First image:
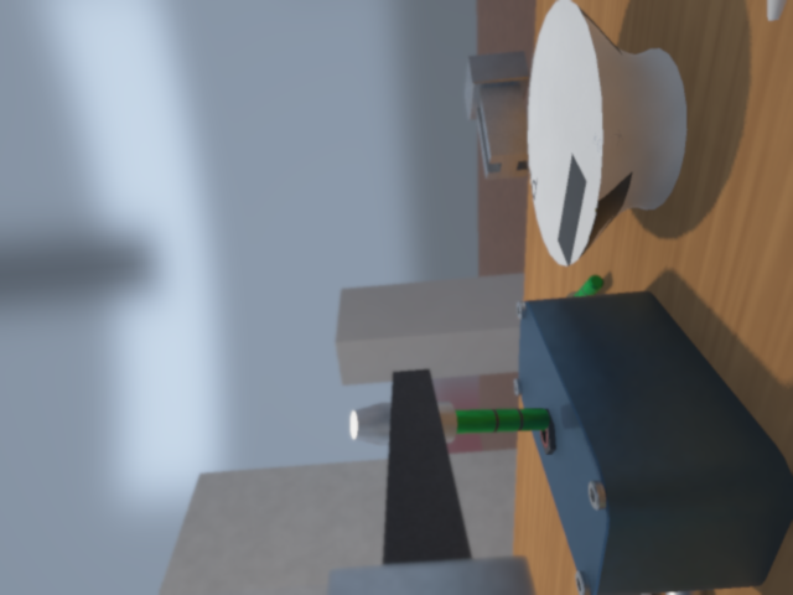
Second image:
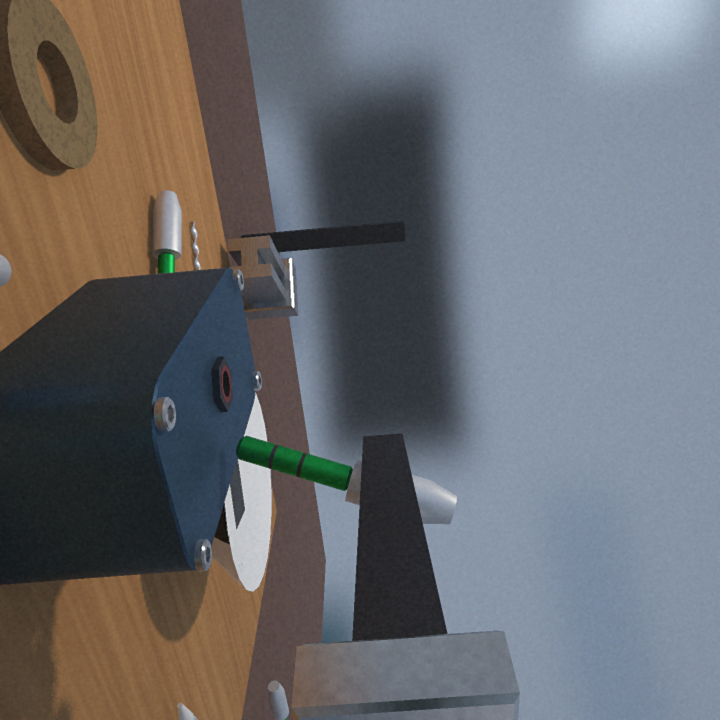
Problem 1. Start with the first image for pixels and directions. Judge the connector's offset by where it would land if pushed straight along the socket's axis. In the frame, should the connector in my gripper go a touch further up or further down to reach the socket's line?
down

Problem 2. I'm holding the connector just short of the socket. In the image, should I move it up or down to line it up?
down

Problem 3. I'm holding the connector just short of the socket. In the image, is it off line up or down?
up

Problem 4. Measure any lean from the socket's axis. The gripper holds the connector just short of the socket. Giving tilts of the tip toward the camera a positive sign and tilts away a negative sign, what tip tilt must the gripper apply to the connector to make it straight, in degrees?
+21°

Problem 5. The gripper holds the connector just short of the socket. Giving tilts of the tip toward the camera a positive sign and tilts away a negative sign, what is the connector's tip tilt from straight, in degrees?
-21°

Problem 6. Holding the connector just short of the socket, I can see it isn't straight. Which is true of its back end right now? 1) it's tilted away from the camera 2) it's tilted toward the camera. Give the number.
2

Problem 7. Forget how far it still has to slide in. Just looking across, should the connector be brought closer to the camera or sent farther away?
farther away

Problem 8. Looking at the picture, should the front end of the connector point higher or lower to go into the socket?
higher

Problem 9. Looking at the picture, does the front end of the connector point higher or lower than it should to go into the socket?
lower

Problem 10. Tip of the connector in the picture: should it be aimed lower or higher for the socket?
higher
